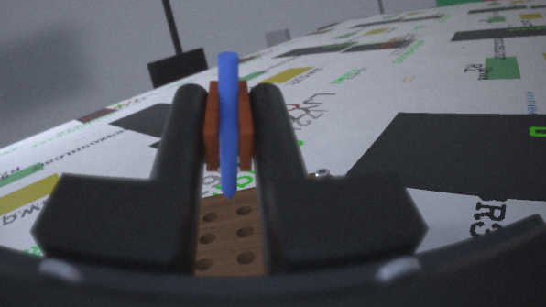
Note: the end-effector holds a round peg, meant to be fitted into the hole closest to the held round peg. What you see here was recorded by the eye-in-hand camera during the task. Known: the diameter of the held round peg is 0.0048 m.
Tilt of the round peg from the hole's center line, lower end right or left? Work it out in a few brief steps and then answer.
Lower end at (229, 195)
30 mm back along its center line: (228, 109)
If it were straight, that would be at (201, 101)
The difference has a component of 22.6 px right
At about 3.87 px/mm, that's 22.6 / 3.87 = 5.8 mm
Its top leans asin(5.8 / 30) = 11° that way, so its lower end points left
Answer: Left
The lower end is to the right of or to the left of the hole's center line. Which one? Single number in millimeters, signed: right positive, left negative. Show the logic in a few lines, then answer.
Lower end at (229, 195), hole at (245, 232)
Gap along the axis ≈ 12.9 mm
Pushed straight in, it lands at (239, 228)
Its miss has a component of 4.6 px left
Scale that way ≈ 3.19 px/mm
Offset = 4.6 / 3.19 = 1.4 mm
Answer: -1.4
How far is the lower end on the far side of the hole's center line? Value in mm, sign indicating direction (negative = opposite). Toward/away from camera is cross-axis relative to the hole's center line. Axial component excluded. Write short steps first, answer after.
Lower end at (229, 195), hole at (245, 232)
Gap along the axis ≈ 12.9 mm
Pushed straight in, it lands at (239, 228)
Its miss has a component of 5.3 px to the far side
Scale that way ≈ 1.84 px/mm
Offset = 5.3 / 1.84 = 2.9 mm
Answer: 2.9
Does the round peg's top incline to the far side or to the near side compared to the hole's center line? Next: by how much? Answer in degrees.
Near side, 17 deg
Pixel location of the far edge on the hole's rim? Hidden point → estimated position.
(243, 227)
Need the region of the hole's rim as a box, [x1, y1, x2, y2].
[236, 226, 253, 237]
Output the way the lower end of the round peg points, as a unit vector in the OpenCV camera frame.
[0.01, 0.90, 0.44]
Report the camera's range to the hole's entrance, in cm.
10.1 cm
